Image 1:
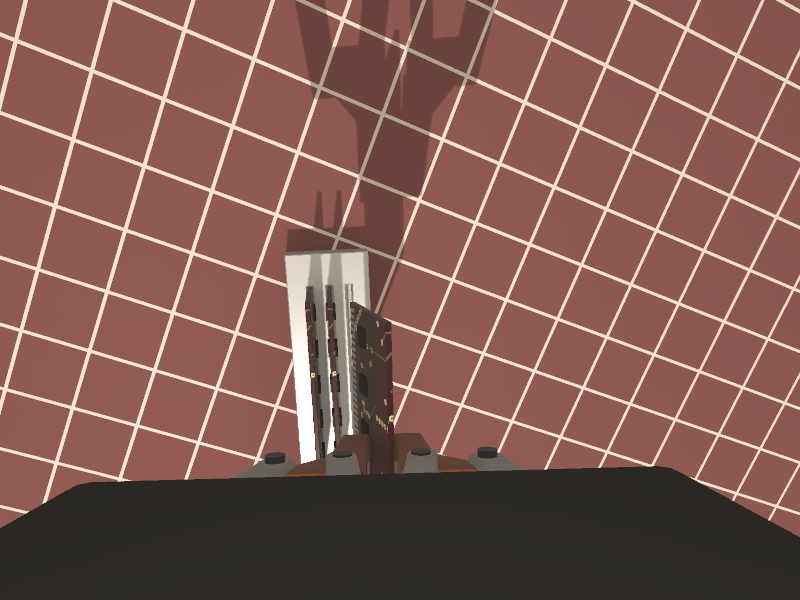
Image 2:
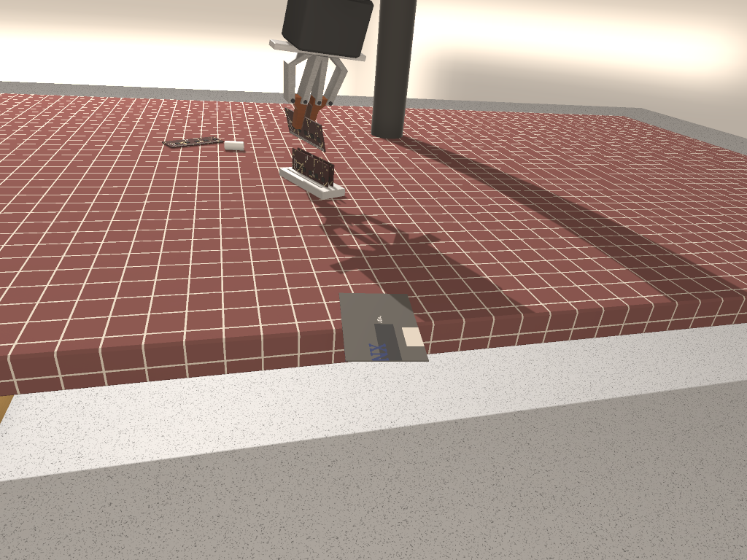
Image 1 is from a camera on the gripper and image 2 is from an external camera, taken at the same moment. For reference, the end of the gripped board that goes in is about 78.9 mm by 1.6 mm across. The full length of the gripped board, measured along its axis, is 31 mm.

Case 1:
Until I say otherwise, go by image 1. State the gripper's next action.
Swing the gripped board's tail end 14.3° to the left, pivoting on its leading end. Move the gripped board 1 mm to the right and 3 mm further from the camera. Then guide it straight in.
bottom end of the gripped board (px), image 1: (356,424)
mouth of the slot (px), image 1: (353,383)
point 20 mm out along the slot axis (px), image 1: (356,403)
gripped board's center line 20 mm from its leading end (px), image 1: (377,451)
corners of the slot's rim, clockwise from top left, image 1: (346,288), (351,288), (360,470), (355,471)
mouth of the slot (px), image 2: (304,177)
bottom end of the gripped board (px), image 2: (307,142)
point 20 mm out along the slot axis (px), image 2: (304,161)
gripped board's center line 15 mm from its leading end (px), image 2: (304,129)
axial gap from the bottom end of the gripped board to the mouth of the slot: 43 mm
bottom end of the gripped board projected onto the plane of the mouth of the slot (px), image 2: (306,178)
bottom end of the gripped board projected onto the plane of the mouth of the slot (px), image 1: (351,375)
